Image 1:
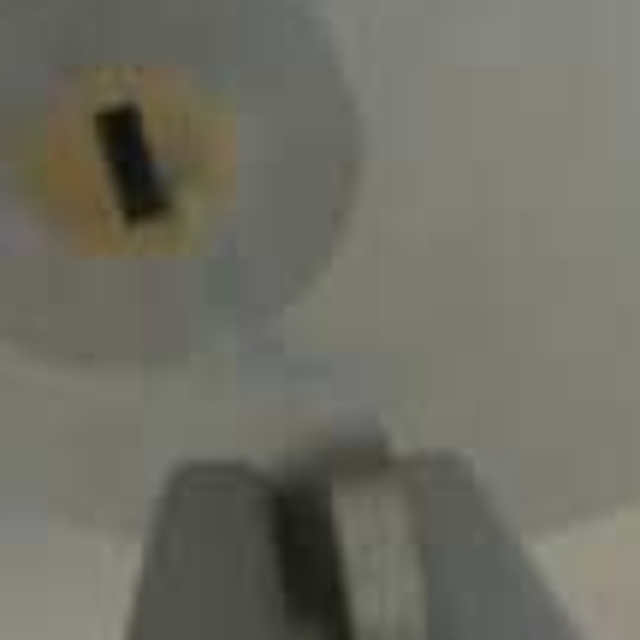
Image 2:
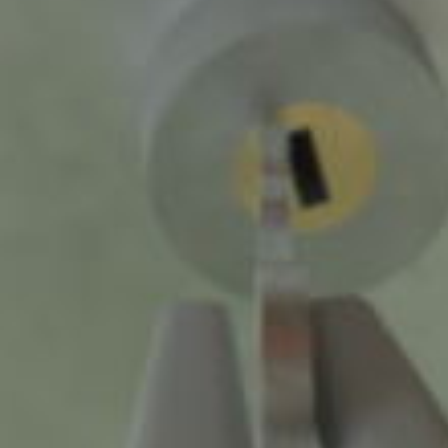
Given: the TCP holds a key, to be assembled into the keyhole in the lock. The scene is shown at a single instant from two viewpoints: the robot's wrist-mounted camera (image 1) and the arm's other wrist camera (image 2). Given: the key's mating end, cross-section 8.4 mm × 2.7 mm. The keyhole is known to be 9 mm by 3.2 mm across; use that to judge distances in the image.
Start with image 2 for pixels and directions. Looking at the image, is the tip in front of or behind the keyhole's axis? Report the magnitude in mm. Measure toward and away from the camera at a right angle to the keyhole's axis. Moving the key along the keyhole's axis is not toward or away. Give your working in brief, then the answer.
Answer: Image 2: tip at (270, 132), keyhole at (305, 167)
Image 1: tip at (184, 222), keyhole at (130, 163)
Let g be the gap along the axis, d the offset away from image 2's camera, and s the offset to the right in image 2
s ≈ -2.4 mm
In image 2 it looks -3.9 mm out along the axis: 0.58 g + 0.82 d + 0.01 s = -3.9
In image 1 it looks 4.1 mm out along the axis: 0.53 g - 0.84 d + 0.12 s = 4.1
Solving: g = 0.4 mm, d = -5.0 mm
So: 5.0 mm in front

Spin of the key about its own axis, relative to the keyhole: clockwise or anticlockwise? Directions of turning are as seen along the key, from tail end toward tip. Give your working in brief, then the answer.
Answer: Across its tip, its midline runs from (256, 132) to (284, 133)
Matched to the keyhole, that would run from (257, 135) to (283, 130)
So it's rolled about 16° clockwise
So: Clockwise

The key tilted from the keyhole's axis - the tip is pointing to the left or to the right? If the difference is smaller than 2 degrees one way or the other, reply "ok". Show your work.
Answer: Tip at (270, 132)
30 mm back along its center line: (279, 360)
If it were straight, that would be at (325, 347)
The difference has a component of 48.3 px to the left
At about 12.31 px/mm, that's 48.3 / 12.31 = 3.9 mm
Its tail end leans asin(3.9 / 30) = 7° that way, so its tip points to the right
So: Right

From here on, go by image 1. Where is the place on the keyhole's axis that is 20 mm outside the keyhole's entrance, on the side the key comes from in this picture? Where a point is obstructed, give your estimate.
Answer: (154, 355)

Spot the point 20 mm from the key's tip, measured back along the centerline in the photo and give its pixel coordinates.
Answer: (257, 404)

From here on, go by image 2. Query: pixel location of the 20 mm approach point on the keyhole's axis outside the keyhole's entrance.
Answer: (344, 305)

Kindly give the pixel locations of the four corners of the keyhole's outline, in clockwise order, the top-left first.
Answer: (278, 133), (309, 125), (331, 201), (301, 210)

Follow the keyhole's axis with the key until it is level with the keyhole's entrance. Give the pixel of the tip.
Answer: (269, 130)

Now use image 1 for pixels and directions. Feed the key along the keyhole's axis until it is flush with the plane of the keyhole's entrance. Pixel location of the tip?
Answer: (183, 219)

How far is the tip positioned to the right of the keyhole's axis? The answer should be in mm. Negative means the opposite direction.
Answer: 3.0
